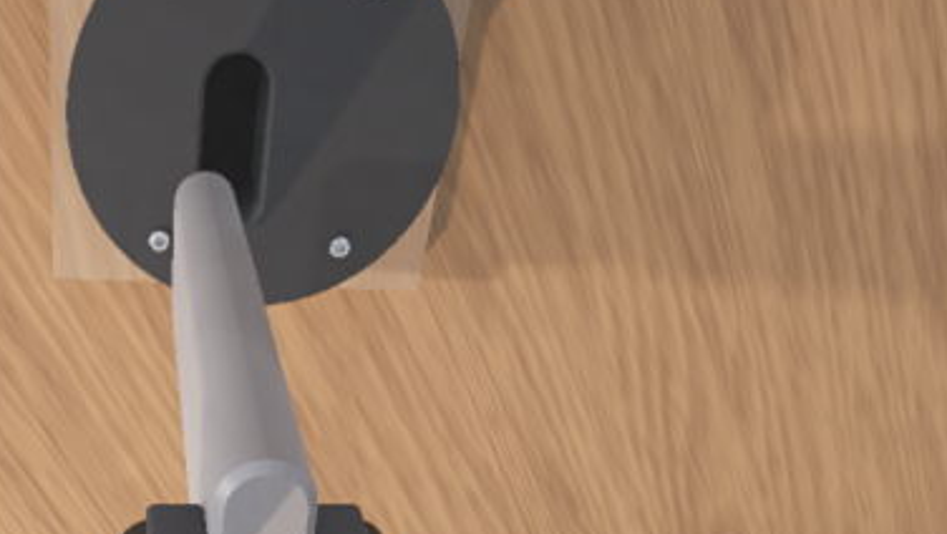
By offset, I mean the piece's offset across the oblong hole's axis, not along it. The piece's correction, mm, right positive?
9 mm
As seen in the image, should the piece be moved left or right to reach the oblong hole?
Right
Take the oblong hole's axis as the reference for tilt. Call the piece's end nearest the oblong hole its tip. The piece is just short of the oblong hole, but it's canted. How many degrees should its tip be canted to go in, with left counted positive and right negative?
-2.0°
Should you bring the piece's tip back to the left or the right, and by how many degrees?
The right, 2.0°
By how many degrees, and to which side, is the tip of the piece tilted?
2.0° to the left
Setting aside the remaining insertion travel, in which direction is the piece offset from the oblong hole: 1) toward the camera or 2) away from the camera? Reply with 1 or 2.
2
